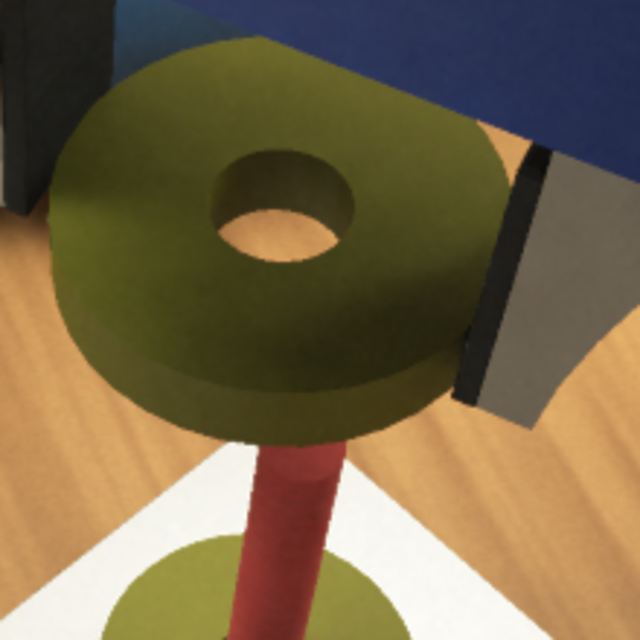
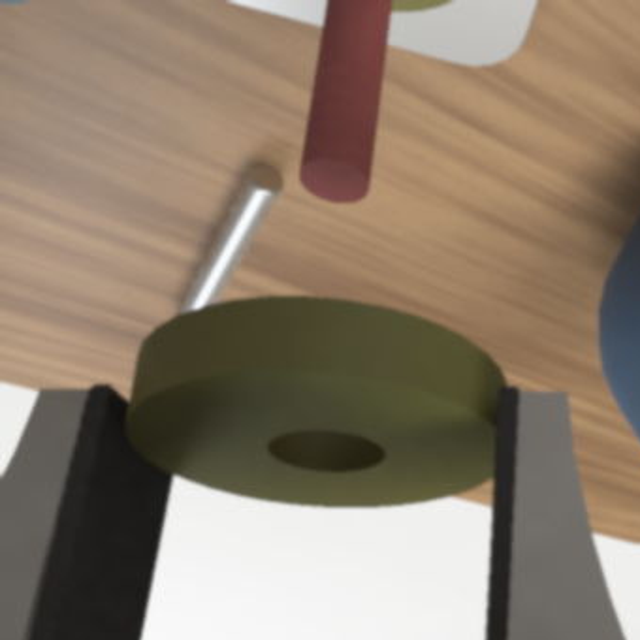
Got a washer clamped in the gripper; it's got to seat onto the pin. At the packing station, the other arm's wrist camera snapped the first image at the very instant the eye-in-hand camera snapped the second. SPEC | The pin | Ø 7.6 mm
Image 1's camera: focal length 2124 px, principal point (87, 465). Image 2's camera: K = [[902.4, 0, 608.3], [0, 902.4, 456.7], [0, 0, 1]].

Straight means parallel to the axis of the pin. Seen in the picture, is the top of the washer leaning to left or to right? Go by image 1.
left
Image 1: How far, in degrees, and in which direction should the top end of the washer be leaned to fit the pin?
2° to the right
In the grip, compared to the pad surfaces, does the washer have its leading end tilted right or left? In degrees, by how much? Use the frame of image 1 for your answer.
Right, 3 degrees
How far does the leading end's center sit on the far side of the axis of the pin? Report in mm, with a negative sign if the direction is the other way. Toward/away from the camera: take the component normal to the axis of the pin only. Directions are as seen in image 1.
-2.0
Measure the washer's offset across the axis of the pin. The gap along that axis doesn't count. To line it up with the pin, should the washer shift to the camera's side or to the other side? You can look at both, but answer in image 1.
the other side
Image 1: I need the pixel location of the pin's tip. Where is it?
(302, 444)
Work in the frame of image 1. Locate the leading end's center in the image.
(275, 264)
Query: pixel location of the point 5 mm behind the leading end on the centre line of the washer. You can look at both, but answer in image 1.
(279, 220)
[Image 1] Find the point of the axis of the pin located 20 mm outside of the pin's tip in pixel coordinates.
(329, 306)
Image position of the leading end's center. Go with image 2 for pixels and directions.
(332, 386)
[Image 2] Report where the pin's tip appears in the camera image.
(334, 182)
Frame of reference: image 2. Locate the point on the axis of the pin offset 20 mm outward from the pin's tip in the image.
(311, 340)
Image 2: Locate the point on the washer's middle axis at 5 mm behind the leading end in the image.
(328, 434)
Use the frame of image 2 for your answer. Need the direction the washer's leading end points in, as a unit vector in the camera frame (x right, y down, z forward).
[-0.04, -0.93, 0.36]
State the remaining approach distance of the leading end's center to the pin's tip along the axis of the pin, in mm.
26.8 mm
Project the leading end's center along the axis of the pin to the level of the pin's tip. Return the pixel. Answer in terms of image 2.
(361, 162)
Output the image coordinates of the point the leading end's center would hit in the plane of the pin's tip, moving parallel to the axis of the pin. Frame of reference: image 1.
(246, 454)
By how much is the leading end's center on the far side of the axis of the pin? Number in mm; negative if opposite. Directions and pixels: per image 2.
-4.3
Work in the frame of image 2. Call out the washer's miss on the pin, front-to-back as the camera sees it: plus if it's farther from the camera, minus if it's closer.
-4.3 mm
